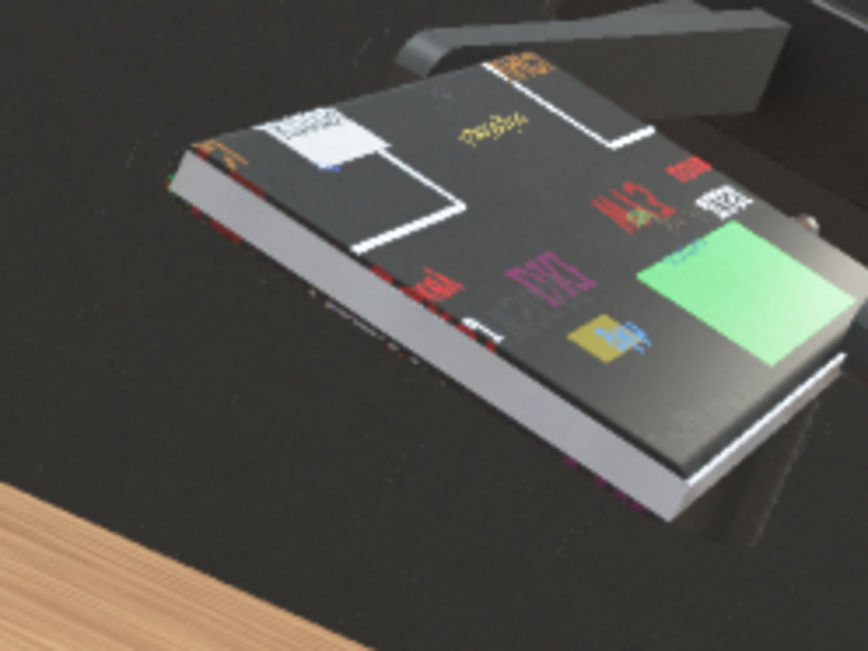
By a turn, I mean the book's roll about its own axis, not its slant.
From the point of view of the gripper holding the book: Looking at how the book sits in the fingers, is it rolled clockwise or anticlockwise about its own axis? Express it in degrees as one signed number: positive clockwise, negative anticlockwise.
-7
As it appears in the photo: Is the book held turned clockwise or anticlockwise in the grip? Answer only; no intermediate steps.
clockwise
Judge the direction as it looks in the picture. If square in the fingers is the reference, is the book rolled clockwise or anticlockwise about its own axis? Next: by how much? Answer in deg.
clockwise, 7°
